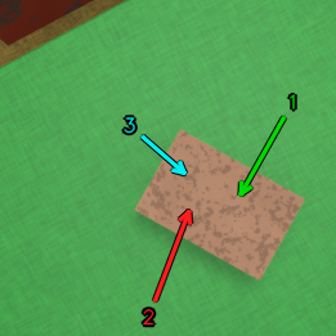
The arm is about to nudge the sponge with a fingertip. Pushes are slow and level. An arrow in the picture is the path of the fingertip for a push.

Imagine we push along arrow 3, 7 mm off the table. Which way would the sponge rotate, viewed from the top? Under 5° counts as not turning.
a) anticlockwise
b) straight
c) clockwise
b
